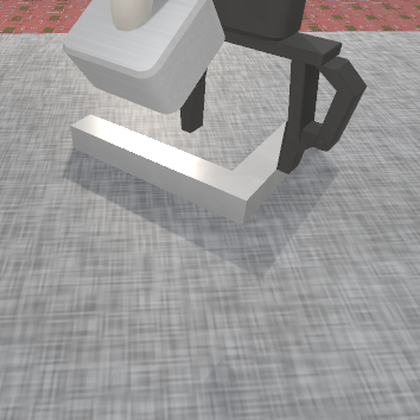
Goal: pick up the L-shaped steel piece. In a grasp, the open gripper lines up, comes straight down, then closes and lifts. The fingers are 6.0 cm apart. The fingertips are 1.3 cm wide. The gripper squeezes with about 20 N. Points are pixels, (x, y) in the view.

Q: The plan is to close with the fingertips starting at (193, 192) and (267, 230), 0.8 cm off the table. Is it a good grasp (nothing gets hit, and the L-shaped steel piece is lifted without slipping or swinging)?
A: No
